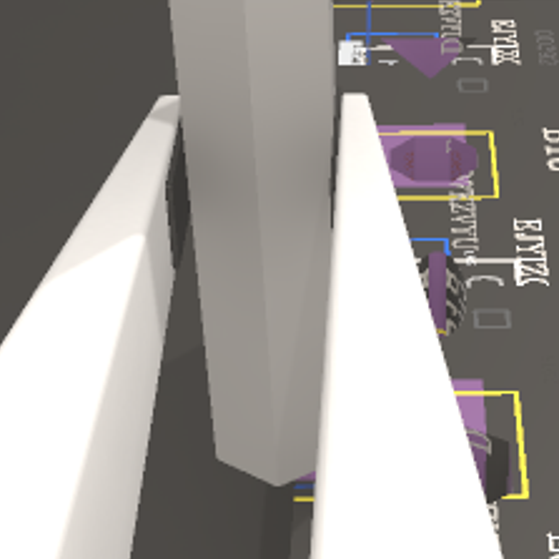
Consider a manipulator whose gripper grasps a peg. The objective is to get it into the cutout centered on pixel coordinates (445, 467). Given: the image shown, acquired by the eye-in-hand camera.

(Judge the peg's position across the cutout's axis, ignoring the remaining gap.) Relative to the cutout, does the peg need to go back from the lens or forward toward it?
Forward toward the lens, 1.4 mm.
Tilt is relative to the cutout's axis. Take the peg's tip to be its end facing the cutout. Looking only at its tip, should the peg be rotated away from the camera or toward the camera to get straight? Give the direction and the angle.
Toward the camera, 8°
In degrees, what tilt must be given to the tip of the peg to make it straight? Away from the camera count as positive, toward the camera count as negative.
-8°
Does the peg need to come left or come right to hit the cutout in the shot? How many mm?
Right, 19.3 mm
